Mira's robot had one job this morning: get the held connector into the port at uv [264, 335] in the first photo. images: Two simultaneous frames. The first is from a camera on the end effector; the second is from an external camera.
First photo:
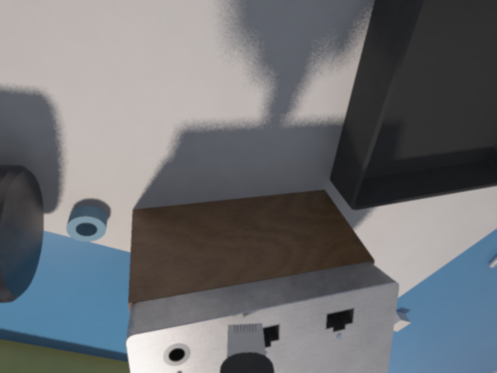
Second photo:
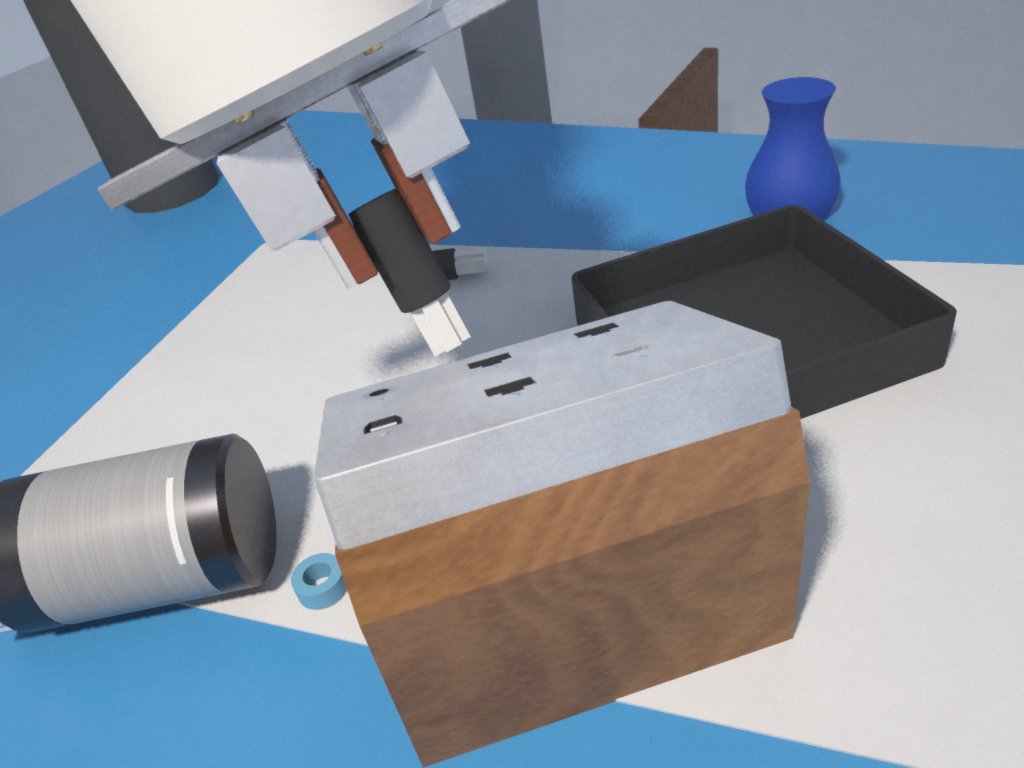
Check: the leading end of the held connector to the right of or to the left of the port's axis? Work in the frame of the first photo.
Left
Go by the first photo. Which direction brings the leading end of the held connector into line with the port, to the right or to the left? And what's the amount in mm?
Right, 6 mm
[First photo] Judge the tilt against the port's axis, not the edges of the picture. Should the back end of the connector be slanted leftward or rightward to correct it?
It should be slanted rightward.
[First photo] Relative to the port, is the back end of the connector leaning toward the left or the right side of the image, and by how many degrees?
Toward the left side, 13 degrees
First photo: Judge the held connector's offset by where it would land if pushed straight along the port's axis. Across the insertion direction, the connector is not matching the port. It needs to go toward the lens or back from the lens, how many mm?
Back from the lens, 11 mm.
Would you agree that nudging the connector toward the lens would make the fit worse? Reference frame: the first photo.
Yes
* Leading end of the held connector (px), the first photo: (245, 331)
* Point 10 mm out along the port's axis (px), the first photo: (273, 356)
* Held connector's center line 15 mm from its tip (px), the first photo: (246, 370)
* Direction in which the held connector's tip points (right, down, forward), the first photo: [-0.03, -0.30, 0.95]
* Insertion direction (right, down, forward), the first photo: [-0.26, -0.26, 0.93]
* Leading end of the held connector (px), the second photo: (451, 345)
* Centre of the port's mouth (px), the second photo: (489, 360)
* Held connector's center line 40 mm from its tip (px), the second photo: (382, 220)
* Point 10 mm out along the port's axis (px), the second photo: (480, 327)
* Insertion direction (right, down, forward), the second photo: [0.24, 0.93, 0.27]
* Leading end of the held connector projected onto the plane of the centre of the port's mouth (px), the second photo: (456, 362)
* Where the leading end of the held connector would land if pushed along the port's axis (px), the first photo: (241, 320)
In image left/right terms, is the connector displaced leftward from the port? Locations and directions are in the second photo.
Yes
